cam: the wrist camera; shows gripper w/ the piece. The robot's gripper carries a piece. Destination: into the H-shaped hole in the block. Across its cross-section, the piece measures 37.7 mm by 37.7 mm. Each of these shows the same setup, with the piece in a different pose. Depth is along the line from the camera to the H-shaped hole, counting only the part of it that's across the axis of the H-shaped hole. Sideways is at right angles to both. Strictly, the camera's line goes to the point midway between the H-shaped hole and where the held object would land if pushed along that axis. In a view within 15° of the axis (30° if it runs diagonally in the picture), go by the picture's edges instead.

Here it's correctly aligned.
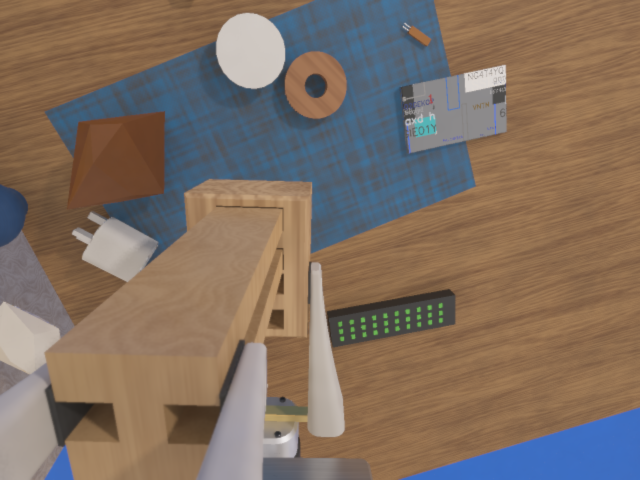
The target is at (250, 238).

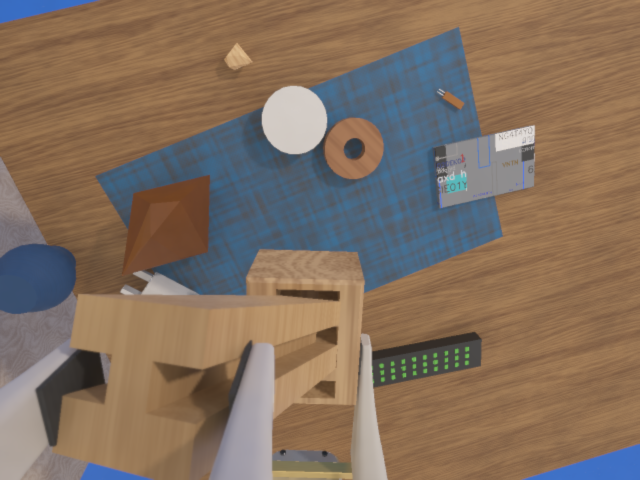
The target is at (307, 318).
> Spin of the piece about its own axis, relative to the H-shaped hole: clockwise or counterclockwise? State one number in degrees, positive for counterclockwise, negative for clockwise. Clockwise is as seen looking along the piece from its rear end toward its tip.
0
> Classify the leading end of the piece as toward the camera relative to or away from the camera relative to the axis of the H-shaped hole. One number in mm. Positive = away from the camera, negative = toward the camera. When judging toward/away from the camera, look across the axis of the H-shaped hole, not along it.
-0.2
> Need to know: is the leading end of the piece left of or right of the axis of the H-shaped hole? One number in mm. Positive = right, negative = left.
0.2
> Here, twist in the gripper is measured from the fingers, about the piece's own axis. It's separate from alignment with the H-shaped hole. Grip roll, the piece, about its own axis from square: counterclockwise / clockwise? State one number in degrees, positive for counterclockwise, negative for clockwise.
-4
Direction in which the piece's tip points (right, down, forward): [0.26, 0.14, 0.95]

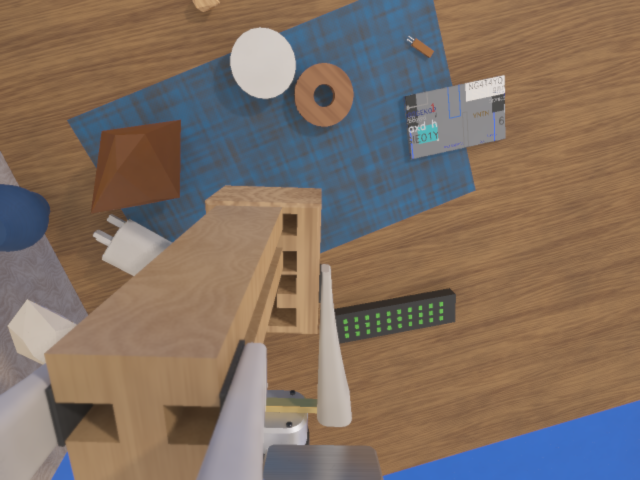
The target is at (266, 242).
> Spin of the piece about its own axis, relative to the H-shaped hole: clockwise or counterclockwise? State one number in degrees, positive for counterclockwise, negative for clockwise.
0
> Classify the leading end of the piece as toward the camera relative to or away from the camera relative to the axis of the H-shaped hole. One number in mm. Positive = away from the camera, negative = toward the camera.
-4.8
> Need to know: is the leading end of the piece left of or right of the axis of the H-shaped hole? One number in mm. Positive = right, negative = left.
-10.0
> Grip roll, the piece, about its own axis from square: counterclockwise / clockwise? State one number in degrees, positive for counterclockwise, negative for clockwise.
0
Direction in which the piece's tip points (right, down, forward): [0.01, -0.32, 0.95]

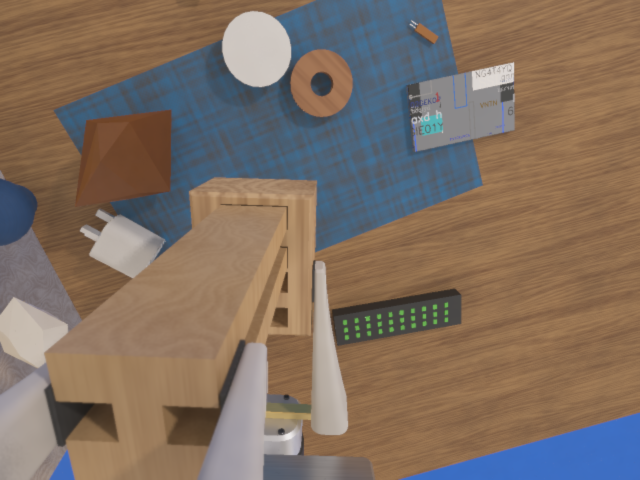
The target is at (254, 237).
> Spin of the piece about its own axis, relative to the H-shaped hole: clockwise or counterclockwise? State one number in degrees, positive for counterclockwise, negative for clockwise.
0
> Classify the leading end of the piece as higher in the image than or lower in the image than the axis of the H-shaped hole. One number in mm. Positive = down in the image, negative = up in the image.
-0.4
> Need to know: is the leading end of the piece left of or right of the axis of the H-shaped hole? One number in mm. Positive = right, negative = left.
0.2
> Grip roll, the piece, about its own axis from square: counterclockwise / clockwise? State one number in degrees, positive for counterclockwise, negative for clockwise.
0
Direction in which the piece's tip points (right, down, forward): [0.03, -0.32, 0.95]

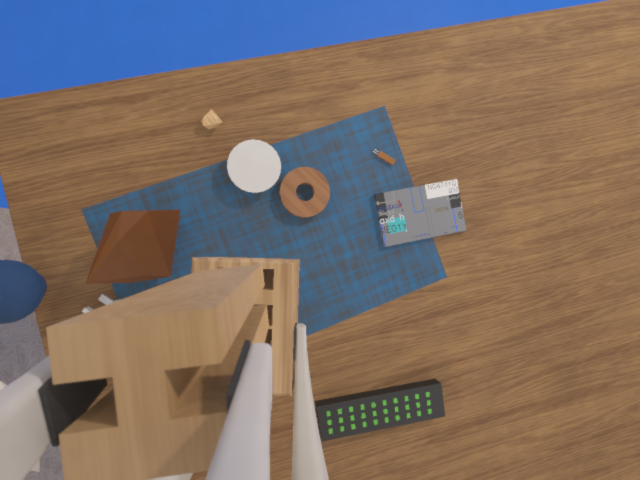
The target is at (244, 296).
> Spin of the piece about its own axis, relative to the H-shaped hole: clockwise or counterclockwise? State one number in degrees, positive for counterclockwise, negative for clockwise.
8
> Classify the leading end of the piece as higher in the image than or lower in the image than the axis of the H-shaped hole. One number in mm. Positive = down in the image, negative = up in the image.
-2.8
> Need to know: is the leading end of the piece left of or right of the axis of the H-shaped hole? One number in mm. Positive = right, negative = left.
0.1
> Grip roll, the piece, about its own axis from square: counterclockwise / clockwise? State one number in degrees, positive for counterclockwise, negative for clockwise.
8
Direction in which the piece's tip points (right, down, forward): [-0.07, -0.01, 1.00]

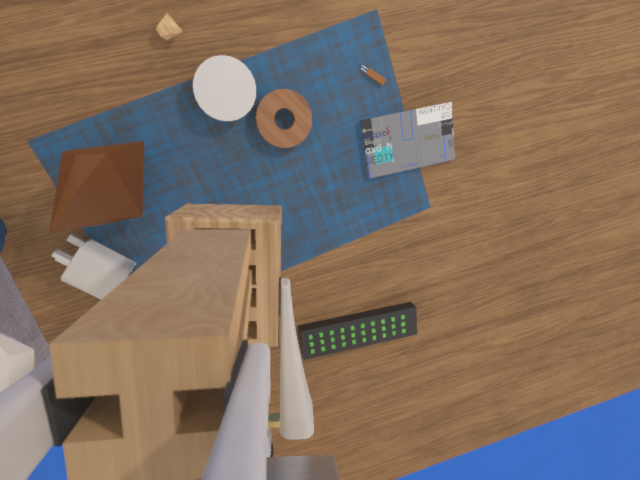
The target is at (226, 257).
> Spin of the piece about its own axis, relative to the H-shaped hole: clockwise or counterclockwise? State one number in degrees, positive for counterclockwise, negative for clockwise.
0
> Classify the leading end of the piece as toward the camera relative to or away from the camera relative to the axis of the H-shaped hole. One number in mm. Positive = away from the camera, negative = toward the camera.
-4.7
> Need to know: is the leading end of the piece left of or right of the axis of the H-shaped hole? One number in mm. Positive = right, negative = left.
-2.8
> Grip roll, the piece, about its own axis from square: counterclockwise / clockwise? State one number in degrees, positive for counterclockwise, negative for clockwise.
0
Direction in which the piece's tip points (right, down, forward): [-0.14, -0.20, 0.97]

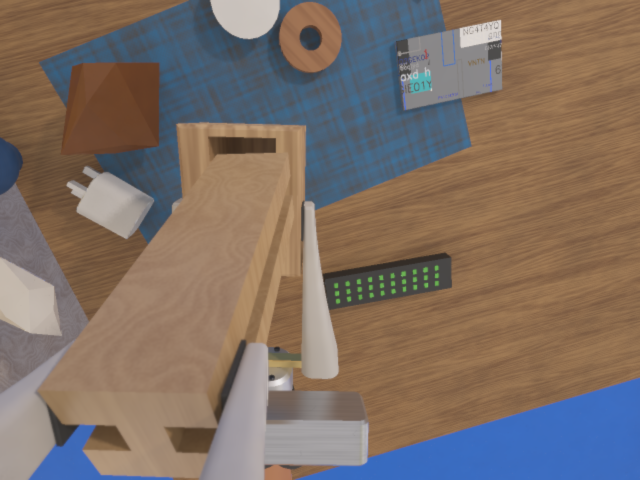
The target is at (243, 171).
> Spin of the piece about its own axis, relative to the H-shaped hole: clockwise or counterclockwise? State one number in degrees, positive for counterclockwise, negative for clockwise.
4
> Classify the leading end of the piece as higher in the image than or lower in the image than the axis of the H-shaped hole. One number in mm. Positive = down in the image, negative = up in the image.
5.9
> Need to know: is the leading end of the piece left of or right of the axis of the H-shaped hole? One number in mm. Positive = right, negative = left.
10.8
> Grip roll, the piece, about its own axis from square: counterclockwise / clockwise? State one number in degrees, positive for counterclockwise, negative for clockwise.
4
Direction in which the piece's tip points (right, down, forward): [0.05, -0.56, 0.83]

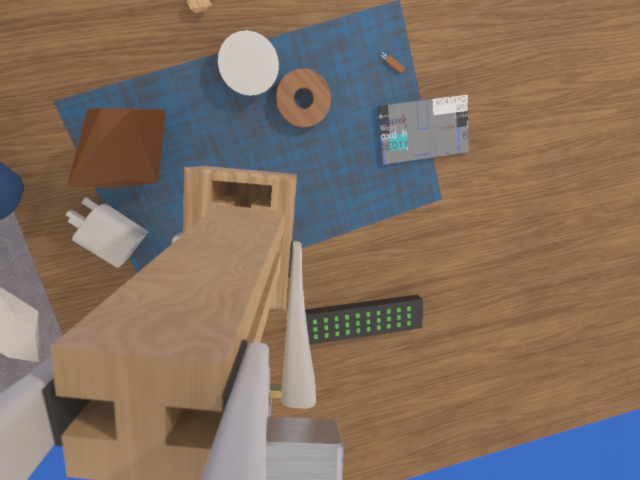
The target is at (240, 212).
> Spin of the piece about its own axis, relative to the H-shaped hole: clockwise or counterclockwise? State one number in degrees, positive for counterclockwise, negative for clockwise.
-1
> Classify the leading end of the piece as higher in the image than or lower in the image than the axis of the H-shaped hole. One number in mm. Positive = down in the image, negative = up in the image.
11.6
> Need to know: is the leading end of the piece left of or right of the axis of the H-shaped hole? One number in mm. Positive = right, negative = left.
10.1
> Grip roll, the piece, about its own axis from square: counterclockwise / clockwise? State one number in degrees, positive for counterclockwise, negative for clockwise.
-5
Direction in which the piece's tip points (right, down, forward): [0.01, -0.31, 0.95]
